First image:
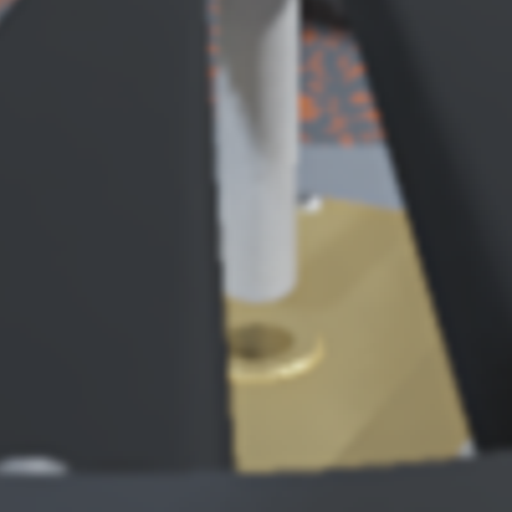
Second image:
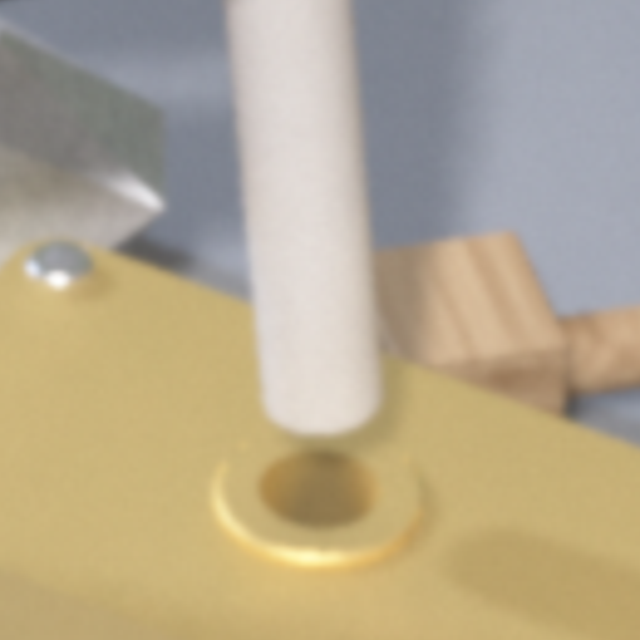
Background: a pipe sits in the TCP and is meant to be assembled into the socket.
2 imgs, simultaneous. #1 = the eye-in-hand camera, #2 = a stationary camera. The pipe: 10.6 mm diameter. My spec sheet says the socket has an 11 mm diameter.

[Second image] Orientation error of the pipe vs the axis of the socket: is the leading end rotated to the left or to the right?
right

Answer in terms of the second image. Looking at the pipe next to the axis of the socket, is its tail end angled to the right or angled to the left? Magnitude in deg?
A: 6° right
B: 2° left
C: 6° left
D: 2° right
C

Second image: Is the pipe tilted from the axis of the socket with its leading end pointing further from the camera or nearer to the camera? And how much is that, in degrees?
further, 1°

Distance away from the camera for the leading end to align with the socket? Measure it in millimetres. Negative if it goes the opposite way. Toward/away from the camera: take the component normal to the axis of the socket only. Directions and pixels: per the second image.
0.1

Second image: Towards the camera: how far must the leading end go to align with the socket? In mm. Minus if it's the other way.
-0.1
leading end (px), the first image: (256, 280)
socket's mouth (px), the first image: (256, 341)
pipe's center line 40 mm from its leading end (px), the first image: (256, 41)
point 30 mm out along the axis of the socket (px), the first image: (254, 165)
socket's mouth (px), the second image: (319, 489)
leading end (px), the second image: (323, 395)
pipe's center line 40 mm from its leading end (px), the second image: (290, 26)
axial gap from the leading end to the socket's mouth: 10.9 mm
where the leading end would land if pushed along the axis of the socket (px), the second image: (318, 490)
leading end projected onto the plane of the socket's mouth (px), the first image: (257, 341)

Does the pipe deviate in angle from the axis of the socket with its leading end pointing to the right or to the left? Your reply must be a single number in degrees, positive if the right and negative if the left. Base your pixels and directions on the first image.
-1
